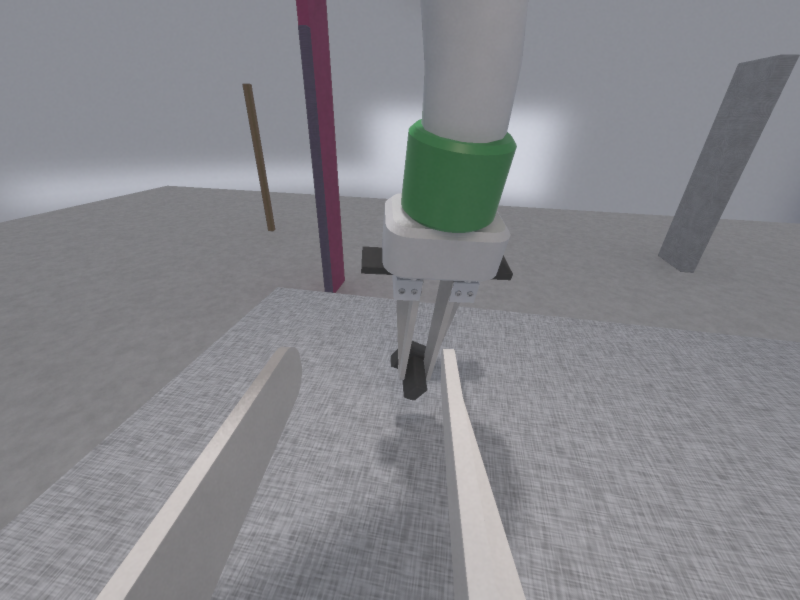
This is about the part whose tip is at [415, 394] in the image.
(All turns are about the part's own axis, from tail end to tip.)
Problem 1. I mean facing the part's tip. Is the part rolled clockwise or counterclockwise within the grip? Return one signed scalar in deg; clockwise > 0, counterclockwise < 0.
27
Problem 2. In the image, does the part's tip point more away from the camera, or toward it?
Toward
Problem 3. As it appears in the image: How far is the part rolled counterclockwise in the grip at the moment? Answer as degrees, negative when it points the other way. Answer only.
-27
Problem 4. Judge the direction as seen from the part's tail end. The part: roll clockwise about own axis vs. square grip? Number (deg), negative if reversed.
-27
